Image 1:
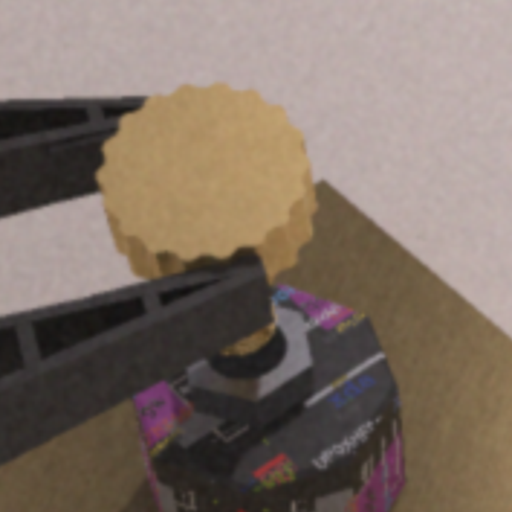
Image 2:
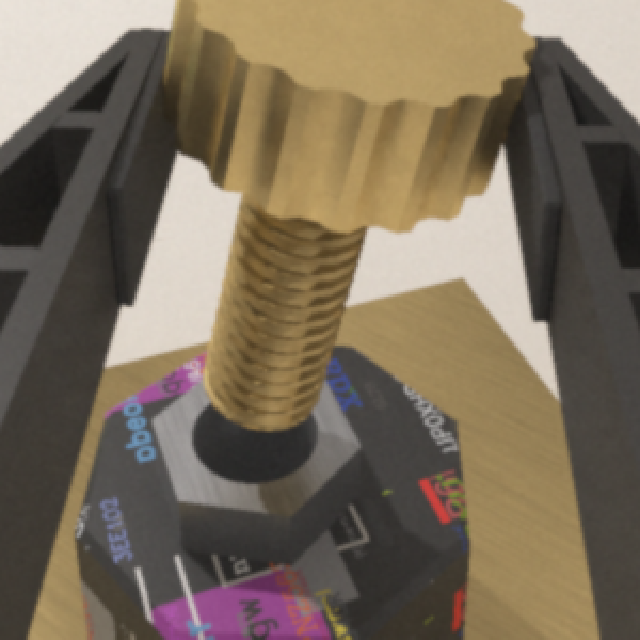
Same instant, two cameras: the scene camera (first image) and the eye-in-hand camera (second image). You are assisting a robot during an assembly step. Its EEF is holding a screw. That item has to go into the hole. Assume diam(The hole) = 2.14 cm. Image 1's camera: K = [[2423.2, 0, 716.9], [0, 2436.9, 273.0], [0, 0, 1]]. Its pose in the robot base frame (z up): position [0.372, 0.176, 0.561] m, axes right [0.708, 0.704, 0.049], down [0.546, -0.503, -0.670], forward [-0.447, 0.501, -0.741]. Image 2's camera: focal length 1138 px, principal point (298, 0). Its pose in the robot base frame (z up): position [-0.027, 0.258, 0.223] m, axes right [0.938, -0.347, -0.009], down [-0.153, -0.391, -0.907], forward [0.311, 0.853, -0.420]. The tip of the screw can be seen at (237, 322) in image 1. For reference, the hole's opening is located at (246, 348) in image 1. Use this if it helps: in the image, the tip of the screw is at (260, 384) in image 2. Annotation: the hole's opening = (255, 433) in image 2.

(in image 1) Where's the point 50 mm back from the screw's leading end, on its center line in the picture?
(215, 221)
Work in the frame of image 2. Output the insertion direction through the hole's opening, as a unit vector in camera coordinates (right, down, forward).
[0.01, 0.91, 0.42]
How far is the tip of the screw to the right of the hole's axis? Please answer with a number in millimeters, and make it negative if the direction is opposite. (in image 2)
1.2
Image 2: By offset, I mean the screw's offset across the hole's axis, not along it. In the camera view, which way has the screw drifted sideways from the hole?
To the right
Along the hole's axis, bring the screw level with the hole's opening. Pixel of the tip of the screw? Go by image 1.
(242, 353)
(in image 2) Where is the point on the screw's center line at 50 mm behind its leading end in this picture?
(323, 139)
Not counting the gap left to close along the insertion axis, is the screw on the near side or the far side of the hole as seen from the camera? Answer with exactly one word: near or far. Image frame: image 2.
near
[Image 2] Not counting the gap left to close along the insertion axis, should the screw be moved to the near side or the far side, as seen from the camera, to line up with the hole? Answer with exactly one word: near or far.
far
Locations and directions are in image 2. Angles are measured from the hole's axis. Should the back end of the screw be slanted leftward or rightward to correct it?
It should be slanted leftward.
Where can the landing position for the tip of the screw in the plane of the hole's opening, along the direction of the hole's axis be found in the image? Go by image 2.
(262, 439)
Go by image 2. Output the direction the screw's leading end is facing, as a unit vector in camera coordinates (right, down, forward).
[-0.19, 0.86, 0.48]
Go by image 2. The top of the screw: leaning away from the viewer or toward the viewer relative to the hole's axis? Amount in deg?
Toward, 5.0°
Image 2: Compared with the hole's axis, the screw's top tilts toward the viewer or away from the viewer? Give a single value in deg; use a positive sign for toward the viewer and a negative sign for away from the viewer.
5.0
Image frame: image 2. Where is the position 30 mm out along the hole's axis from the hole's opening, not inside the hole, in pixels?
(250, 291)
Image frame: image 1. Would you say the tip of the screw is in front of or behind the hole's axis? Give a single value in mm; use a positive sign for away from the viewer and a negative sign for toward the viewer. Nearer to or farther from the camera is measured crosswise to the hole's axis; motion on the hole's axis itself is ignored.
-1.5
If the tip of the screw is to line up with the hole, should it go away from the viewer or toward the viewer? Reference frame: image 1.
Away
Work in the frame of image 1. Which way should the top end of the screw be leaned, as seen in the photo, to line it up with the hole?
Right
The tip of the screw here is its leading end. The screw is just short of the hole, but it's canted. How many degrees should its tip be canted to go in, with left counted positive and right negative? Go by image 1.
+1.9°
